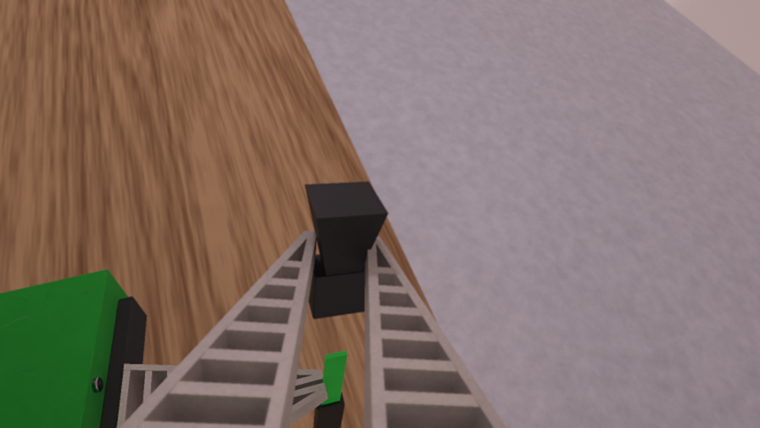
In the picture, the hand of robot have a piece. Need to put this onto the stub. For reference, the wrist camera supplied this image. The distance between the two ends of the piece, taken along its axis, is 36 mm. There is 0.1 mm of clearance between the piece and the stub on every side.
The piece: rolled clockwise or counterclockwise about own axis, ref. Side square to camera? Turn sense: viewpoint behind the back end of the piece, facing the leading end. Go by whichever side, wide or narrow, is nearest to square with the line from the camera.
Counterclockwise

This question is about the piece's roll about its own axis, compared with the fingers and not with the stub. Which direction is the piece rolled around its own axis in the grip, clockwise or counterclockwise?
Counterclockwise

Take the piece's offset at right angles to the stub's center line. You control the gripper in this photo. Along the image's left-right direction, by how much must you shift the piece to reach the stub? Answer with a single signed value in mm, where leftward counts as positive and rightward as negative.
-1.9 mm

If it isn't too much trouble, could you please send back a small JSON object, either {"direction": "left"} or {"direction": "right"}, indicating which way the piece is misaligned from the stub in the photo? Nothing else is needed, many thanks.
{"direction": "left"}

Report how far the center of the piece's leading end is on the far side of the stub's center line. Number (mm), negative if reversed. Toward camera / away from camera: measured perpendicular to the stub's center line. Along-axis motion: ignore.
0.2

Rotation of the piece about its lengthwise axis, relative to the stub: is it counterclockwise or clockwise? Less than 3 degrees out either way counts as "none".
none

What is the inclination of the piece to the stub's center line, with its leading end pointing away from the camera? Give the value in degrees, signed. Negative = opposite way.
-11

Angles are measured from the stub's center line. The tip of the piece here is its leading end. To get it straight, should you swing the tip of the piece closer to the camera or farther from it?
farther

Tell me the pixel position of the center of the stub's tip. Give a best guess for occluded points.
[336, 354]

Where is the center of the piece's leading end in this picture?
[336, 304]

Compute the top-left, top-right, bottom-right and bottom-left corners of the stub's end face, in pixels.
[324, 355], [346, 350], [347, 354], [326, 359]

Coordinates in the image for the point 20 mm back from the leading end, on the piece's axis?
[340, 249]

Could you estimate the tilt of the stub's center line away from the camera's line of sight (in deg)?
29

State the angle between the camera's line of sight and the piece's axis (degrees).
46

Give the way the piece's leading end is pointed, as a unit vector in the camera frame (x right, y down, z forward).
[-0.11, 0.85, 0.52]

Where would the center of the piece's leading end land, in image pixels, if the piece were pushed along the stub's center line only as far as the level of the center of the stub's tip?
[330, 353]
